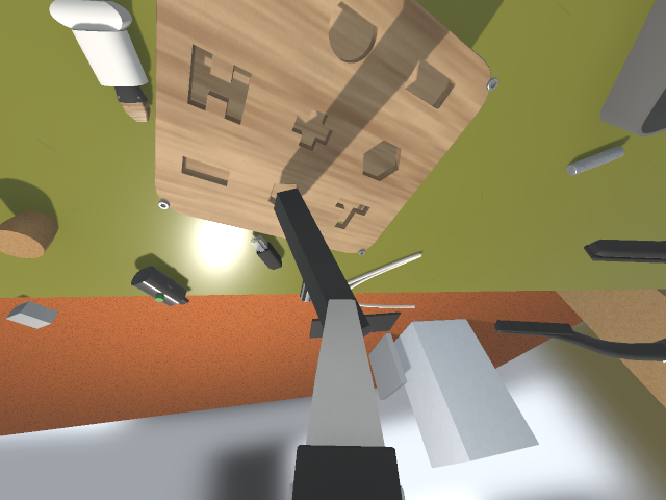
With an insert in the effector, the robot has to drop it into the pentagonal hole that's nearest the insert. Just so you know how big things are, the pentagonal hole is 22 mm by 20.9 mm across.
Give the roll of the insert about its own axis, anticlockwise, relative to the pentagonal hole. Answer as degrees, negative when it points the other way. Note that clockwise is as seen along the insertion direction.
+8
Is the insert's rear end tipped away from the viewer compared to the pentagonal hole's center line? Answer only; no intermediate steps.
Yes
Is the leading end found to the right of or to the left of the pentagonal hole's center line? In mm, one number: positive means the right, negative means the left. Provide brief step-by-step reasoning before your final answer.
Leading end at (288, 201), pentagonal hole at (285, 196)
Gap along the axis ≈ 7.1 mm
Pushed straight in, it lands at (288, 195)
Its miss has a component of 2.8 px to the right
Scale that way ≈ 1.46 px/mm
Offset = 2.8 / 1.46 = 1.9 mm
Final answer: +1.9
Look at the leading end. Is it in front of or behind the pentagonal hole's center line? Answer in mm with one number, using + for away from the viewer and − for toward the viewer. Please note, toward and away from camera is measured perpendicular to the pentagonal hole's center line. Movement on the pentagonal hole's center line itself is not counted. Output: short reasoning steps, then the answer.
Leading end at (288, 201), pentagonal hole at (285, 196)
Gap along the axis ≈ 7.1 mm
Pushed straight in, it lands at (288, 195)
Its miss has a component of 1.5 px toward the viewer
Scale that way ≈ 1.23 px/mm
Offset = 1.5 / 1.23 = 1.2 mm
Final answer: -1.2
